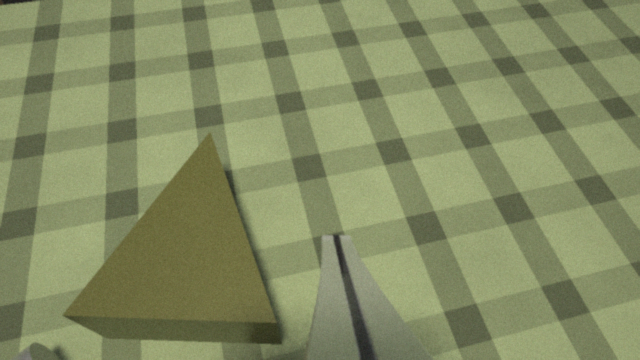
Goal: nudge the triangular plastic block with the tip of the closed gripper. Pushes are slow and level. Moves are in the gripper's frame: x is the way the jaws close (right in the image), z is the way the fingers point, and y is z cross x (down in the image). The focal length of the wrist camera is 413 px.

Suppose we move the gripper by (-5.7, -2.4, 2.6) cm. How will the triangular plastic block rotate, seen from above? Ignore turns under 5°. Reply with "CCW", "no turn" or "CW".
CCW

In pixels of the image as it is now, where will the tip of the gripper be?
(192, 162)

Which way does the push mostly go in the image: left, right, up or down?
left

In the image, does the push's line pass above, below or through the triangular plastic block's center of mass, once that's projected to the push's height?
Above it

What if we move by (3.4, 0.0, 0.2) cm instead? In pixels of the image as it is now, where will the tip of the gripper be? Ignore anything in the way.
(425, 240)

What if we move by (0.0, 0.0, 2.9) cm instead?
(331, 214)

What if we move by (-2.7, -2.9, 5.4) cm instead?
(272, 138)

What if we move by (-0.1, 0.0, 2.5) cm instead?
(330, 218)
